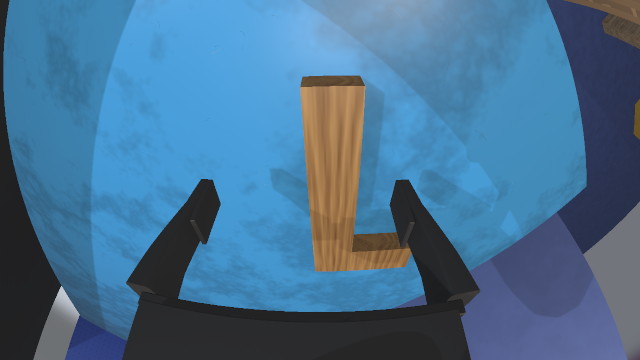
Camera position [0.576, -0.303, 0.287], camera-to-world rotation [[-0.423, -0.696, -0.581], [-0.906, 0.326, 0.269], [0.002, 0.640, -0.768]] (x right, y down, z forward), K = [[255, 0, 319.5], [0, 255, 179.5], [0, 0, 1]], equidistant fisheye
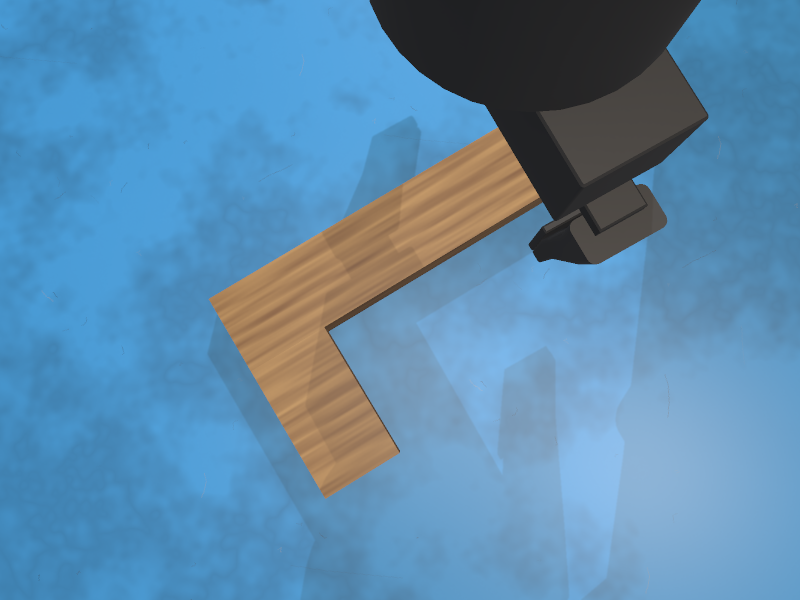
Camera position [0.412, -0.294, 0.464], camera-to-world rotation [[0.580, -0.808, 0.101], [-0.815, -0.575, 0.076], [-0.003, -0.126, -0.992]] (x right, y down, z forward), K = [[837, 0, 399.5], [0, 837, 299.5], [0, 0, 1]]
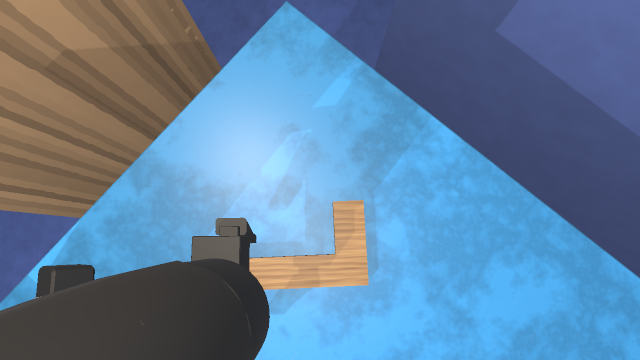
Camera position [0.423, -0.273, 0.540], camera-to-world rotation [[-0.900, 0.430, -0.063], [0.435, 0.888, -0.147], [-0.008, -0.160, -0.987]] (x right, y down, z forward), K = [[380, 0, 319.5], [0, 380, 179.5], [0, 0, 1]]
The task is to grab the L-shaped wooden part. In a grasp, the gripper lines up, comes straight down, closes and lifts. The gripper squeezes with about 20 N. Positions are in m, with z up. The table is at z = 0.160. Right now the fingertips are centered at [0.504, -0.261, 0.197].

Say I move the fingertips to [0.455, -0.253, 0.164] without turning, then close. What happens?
It's held firmly, and lifts cleanly.
